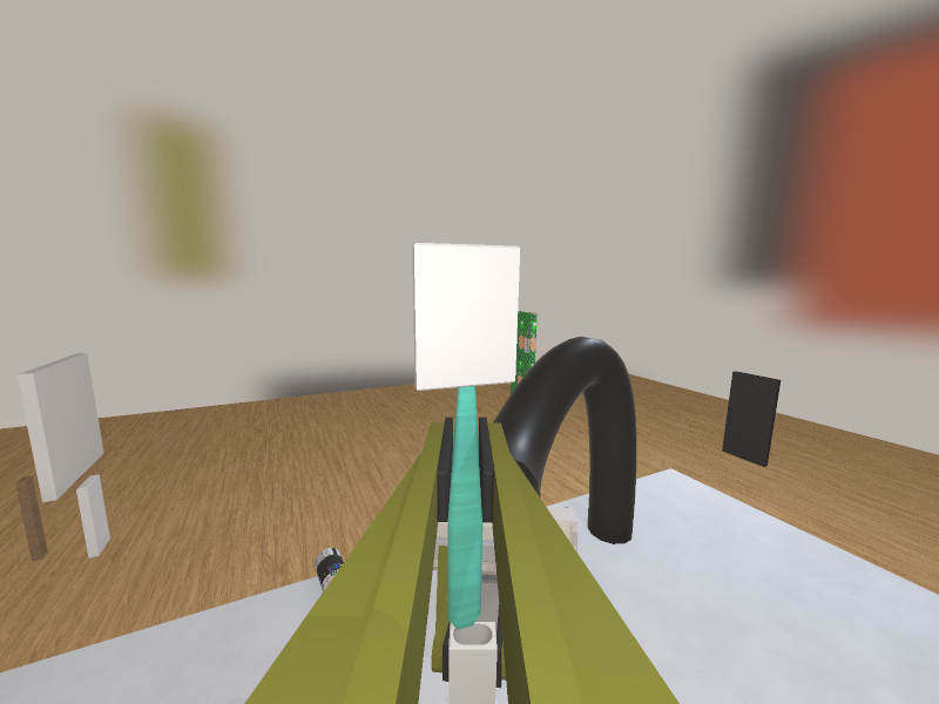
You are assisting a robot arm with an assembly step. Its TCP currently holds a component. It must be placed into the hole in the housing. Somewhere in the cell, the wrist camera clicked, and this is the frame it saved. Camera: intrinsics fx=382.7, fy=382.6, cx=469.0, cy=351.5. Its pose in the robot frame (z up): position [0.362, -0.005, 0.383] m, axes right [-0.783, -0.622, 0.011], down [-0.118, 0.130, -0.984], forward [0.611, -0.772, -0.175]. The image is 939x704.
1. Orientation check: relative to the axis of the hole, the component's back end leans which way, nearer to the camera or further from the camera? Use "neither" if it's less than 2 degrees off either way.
neither
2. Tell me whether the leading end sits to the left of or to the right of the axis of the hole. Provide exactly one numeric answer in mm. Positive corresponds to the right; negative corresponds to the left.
-2.9
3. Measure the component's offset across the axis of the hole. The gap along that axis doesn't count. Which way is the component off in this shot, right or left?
It's off to the left.
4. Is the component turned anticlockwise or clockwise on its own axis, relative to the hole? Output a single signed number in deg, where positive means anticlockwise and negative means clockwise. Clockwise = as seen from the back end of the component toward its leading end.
18
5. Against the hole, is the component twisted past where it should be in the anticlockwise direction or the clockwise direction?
anticlockwise
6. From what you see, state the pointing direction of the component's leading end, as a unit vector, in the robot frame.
[0.02, -0.03, -1.00]
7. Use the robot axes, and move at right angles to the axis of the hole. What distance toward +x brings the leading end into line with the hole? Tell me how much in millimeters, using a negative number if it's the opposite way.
-2.2
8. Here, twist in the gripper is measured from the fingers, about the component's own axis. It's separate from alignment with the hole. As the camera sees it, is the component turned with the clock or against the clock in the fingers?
against
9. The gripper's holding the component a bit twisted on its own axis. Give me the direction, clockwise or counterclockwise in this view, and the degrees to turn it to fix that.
Clockwise, 18°
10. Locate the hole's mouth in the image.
[472, 634]
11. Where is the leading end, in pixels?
[464, 623]
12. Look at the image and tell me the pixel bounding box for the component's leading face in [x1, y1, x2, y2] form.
[454, 617, 474, 629]
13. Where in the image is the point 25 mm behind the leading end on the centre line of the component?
[465, 559]
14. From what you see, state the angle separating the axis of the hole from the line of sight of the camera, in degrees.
42 degrees
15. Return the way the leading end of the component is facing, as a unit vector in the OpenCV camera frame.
[-0.01, 0.98, 0.21]
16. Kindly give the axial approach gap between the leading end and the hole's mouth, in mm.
4.5 mm
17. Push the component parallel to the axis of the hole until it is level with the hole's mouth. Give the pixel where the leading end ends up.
[464, 634]
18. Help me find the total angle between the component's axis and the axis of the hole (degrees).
0 degrees
